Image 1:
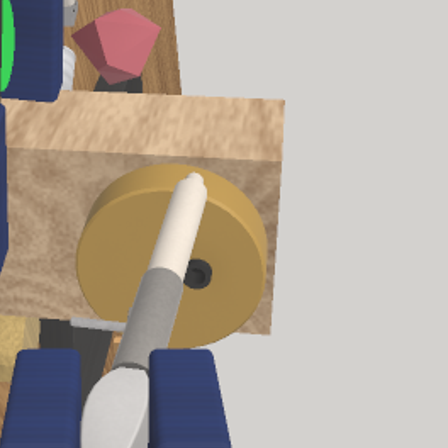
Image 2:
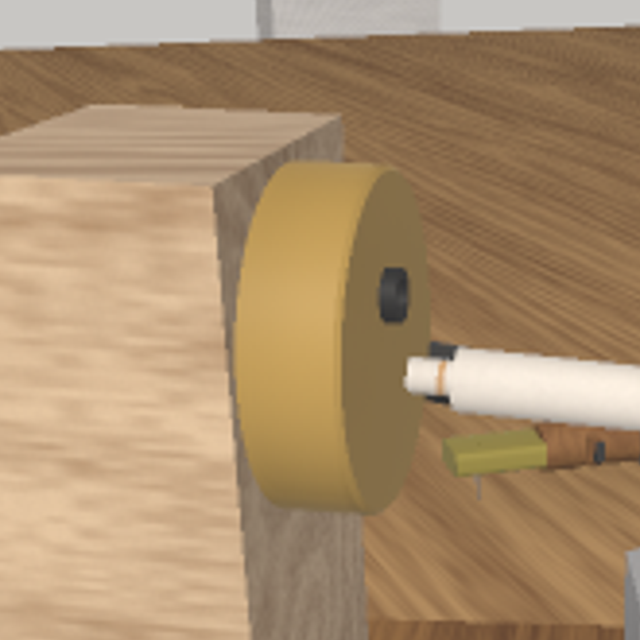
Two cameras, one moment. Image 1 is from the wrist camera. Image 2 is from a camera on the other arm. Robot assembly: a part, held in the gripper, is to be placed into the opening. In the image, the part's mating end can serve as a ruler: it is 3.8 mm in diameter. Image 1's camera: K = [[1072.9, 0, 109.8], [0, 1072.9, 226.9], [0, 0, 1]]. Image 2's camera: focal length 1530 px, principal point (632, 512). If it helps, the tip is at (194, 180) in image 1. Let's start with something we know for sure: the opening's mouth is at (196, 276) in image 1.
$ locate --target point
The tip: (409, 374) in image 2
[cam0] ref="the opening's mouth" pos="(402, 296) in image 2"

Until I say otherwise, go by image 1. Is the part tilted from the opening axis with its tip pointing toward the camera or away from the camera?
Toward
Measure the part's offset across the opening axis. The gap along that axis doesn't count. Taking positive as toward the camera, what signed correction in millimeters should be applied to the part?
-29 mm
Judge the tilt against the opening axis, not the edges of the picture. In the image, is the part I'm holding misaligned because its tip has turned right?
Yes
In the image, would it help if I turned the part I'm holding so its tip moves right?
No
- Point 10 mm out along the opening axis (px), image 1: (192, 301)
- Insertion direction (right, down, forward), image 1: [0.16, -0.50, 0.85]
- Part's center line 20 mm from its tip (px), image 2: (596, 394)
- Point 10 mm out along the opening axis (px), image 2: (481, 300)
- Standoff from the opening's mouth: 8 mm
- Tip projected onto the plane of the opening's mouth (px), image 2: (334, 369)
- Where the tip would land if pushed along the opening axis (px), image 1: (198, 162)
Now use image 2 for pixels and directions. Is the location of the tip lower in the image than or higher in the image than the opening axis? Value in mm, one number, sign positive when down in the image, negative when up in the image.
9
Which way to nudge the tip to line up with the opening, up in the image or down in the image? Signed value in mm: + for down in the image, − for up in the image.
-9
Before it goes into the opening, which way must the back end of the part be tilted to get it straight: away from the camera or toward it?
The back end must be tilted 4.7° toward the camera.
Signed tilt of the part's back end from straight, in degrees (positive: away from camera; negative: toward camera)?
+4.7°
